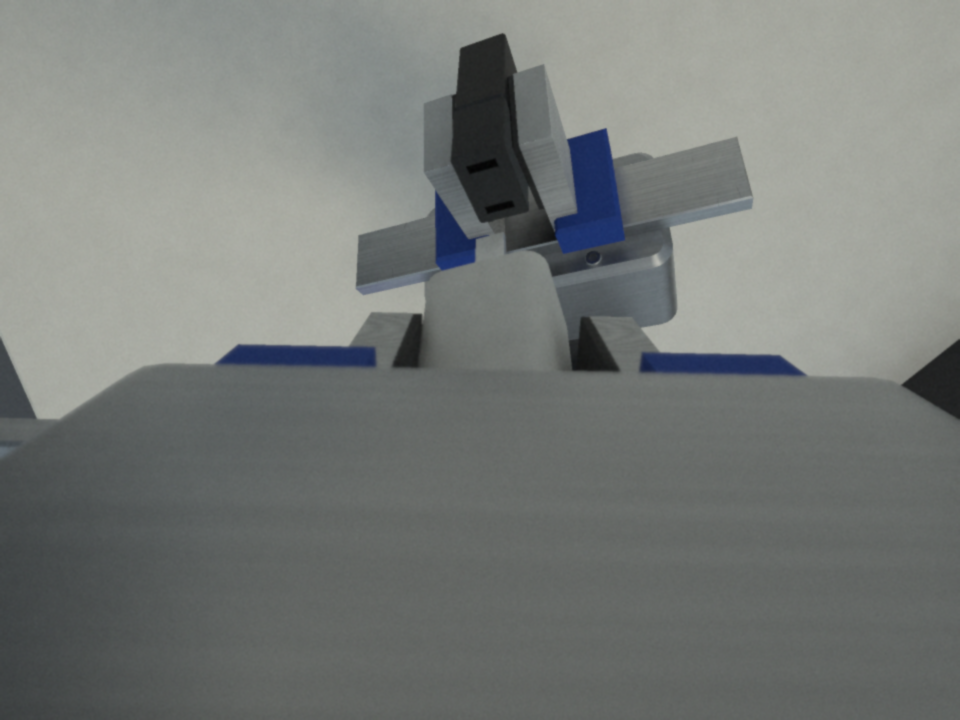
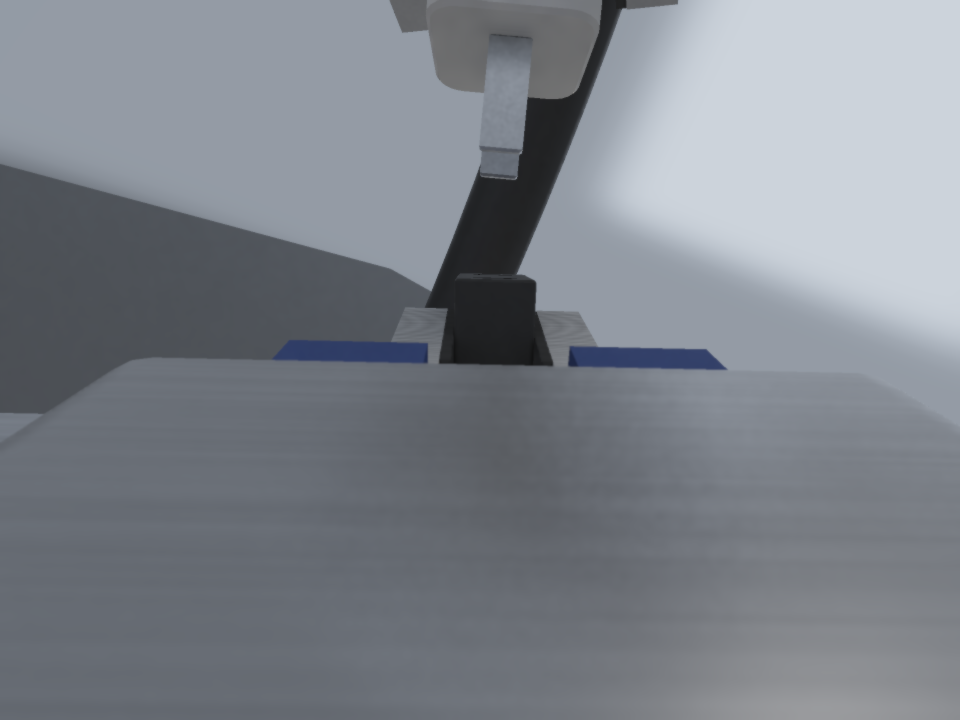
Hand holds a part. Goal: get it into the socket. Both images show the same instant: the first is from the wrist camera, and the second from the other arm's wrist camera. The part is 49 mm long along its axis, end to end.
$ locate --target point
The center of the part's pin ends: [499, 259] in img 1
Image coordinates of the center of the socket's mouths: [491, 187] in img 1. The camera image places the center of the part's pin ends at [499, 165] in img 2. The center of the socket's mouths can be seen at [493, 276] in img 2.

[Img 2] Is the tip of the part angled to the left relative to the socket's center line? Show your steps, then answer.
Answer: Tip at [499, 165]
20 mm back along its center line: [511, 37]
If it were straight, that would be at [503, 26]
The difference has a component of 8.4 px to the right
At about 6.52 px/mm, that's 8.4 / 6.52 = 1.3 mm
Its tail end leans asin(1.3 / 20) = 4° that way, so its tip points to the left
So: yes

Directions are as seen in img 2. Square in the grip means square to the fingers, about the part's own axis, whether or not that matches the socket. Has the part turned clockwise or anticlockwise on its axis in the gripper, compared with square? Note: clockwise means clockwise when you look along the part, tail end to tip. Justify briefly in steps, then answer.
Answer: Across its tip, its midline runs from [479, 164] to [519, 167]
Square in the fingers, that would run from [480, 166] to [518, 165]
So it's rolled about 19° anticlockwise
So: anticlockwise

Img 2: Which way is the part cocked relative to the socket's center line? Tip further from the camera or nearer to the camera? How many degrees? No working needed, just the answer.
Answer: nearer, 10°

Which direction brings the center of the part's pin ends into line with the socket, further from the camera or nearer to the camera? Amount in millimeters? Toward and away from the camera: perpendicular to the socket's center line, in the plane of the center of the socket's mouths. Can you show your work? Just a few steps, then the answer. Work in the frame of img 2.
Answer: Img 2: tip at [499, 165], socket at [493, 276]
Img 1: tip at [499, 259], socket at [491, 187]
Let g be the gap along the axis, d the offset away from img 2's camera, and s the offset to the right in img 2
s ≈ 0.4 mm
In img 2 it looks 17.2 mm out along the axis: 1.0 g + 0.04 d = 17.2
In img 1 it looks 15.6 mm out along the axis: 0.65 g - 0.72 d - 0.24 s = 15.6
Solving: g = 17.4 mm, d = -6.1 mm
So: further, 6.1 mm

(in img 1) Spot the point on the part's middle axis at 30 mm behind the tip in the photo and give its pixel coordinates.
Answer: [500, 355]

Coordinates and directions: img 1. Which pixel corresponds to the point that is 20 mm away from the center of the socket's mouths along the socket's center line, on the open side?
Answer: [489, 250]

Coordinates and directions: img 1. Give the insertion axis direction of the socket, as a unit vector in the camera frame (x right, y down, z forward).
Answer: [0.03, -0.85, 0.53]

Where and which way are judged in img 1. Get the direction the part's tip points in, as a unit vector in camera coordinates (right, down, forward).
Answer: [0.02, -0.74, 0.67]

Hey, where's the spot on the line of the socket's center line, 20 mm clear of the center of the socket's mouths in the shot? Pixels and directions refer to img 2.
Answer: [497, 155]

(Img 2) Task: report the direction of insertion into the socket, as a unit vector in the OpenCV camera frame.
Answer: [-0.02, 0.98, 0.20]

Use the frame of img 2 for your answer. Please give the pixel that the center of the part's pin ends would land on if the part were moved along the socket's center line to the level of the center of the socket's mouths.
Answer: [495, 278]

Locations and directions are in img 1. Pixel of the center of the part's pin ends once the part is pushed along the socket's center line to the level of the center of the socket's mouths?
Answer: [499, 205]
